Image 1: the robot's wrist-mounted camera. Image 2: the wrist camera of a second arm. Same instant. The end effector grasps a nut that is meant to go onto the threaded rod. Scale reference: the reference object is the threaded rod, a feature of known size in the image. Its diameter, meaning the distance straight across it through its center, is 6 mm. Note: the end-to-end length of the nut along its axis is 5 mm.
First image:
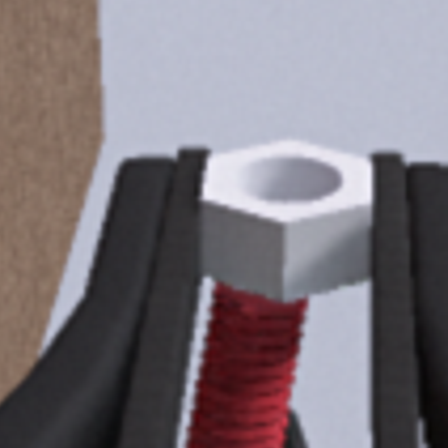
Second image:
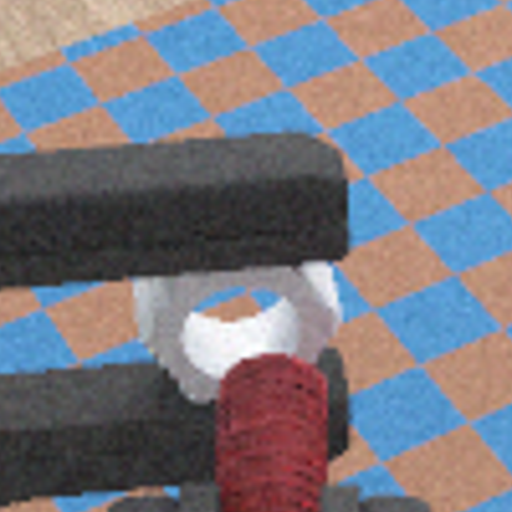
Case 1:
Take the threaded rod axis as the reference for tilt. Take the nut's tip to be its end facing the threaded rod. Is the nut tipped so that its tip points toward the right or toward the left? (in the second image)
Its tip points toward the right.
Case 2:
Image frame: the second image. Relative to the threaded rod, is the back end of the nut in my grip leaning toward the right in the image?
No
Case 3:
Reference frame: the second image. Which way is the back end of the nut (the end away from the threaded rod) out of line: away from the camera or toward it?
Away from the camera
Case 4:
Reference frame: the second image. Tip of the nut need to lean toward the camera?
No
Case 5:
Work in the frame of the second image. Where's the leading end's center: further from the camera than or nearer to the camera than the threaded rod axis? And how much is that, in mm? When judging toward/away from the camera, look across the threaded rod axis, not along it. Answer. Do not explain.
nearer, 1.0 mm
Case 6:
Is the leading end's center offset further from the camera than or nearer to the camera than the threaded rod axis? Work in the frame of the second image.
nearer
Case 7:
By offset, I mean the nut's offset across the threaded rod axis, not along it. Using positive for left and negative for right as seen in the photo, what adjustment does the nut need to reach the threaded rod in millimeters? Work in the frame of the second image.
-1.8 mm
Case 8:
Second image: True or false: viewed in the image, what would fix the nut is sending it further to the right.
True
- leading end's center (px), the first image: (287, 259)
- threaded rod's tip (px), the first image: (261, 290)
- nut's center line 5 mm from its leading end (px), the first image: (288, 180)
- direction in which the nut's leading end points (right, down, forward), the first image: [-0.02, 0.96, 0.29]
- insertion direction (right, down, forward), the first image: [-0.18, 0.97, 0.17]
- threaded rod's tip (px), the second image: (273, 386)
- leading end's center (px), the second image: (241, 333)
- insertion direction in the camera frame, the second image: [0.00, 0.70, -0.72]
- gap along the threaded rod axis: 2.8 mm
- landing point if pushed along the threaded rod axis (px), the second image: (240, 373)
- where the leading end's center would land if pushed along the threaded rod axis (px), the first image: (278, 304)
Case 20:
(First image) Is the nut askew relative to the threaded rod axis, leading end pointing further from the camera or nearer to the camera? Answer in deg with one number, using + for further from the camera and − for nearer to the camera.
7.7
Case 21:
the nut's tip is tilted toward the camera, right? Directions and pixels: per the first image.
no
